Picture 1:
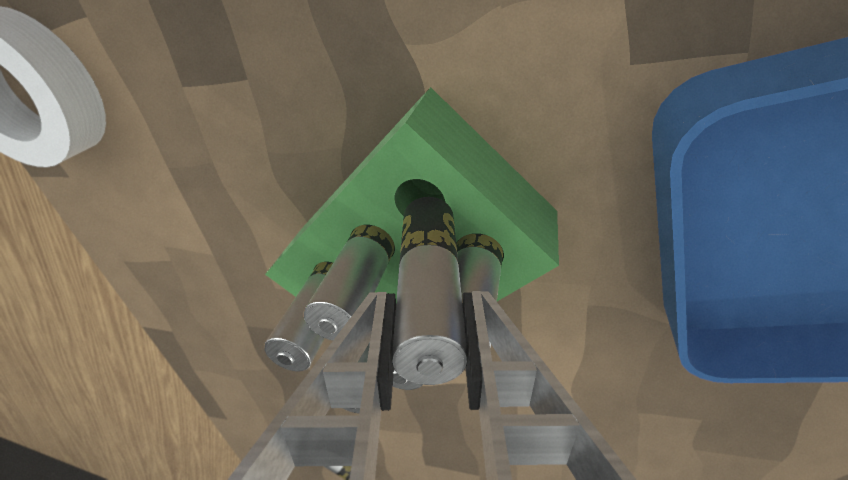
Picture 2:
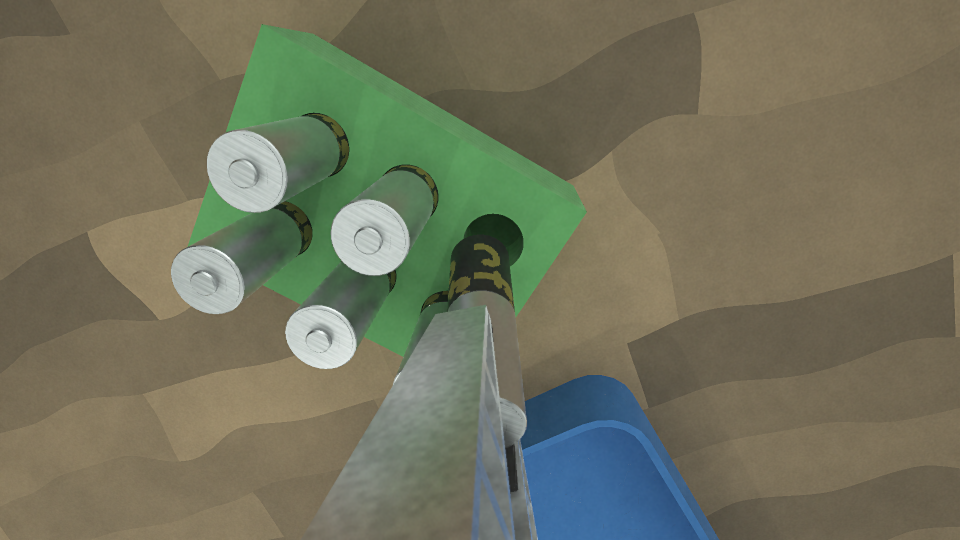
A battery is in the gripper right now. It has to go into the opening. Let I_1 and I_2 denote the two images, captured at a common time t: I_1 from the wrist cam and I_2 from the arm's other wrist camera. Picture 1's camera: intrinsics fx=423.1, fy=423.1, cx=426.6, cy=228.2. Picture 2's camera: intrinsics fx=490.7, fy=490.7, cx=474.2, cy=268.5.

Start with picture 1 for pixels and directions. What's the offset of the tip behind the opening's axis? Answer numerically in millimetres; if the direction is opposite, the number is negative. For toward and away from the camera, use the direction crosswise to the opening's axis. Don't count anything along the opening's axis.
3
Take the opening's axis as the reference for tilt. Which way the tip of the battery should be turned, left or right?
It should be turned to the right.
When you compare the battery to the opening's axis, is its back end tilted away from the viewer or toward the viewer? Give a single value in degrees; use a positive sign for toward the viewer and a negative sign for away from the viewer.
6
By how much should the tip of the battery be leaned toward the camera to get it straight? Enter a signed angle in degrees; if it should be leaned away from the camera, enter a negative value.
6°
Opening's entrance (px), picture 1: (419,202)
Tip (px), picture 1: (428,217)
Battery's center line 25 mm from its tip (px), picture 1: (428,275)
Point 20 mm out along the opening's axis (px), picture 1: (400,244)
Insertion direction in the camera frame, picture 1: [0.22, -0.57, 0.79]
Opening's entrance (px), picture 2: (493,243)
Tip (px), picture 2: (479,258)
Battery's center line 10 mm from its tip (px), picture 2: (480,282)
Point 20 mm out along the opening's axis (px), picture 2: (489,274)
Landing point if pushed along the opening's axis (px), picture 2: (480,256)
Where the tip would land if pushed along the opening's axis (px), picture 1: (429,214)
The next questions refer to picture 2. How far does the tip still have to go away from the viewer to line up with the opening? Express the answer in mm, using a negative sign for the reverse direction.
-4
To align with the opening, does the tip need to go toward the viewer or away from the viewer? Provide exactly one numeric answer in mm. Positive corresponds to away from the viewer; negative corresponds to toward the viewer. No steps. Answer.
-4
